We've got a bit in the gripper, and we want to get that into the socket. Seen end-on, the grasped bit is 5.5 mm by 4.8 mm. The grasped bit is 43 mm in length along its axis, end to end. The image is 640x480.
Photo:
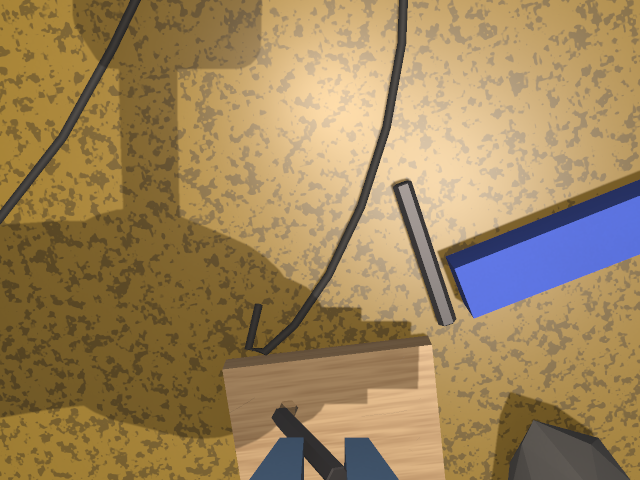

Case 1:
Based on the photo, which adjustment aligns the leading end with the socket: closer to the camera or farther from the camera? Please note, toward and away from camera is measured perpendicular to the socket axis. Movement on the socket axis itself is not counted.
Farther

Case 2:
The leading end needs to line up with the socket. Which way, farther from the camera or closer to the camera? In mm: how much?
Farther, 3.1 mm

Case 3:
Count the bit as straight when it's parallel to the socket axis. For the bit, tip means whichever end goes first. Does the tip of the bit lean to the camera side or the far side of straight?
It leans to the far side, by 9°.

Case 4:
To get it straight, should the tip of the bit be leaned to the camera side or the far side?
Lean it 9° to the camera side.

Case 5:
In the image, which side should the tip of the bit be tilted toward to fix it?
Right

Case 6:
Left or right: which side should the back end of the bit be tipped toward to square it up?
Left

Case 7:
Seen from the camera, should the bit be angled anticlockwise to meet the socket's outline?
Yes

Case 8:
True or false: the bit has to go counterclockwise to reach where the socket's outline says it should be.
True.
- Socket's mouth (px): (288, 408)
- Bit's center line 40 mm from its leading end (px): (333, 473)
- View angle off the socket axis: 25°
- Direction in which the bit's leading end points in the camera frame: [-0.35, -0.09, 0.93]
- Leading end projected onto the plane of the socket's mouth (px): (283, 398)
